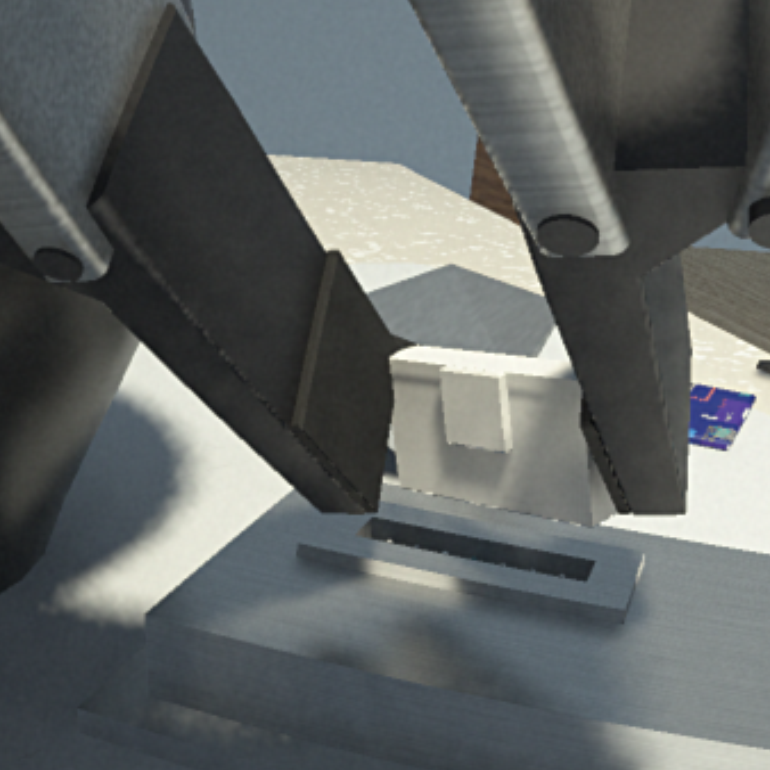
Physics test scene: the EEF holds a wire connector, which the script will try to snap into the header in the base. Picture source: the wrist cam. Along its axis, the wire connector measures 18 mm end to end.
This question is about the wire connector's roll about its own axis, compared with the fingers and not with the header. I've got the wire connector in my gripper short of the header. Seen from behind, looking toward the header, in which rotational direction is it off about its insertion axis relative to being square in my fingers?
Clockwise
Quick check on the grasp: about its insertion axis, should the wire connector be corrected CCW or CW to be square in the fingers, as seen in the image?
CCW
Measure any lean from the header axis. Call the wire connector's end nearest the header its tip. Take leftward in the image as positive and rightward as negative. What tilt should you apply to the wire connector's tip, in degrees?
11°
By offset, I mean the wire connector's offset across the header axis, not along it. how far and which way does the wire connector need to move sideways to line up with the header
4 mm left
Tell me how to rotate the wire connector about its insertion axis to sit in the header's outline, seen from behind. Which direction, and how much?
Counterclockwise, 26 degrees
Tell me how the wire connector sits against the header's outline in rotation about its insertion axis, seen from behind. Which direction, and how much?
Clockwise, 26 degrees
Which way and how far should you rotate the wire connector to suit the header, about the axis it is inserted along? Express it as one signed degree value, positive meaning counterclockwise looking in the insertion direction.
+26°
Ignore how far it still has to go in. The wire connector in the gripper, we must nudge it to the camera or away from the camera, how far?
Away from the camera, 9 mm.
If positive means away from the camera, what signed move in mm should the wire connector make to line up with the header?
+9 mm
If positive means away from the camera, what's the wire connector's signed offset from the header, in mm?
-9 mm
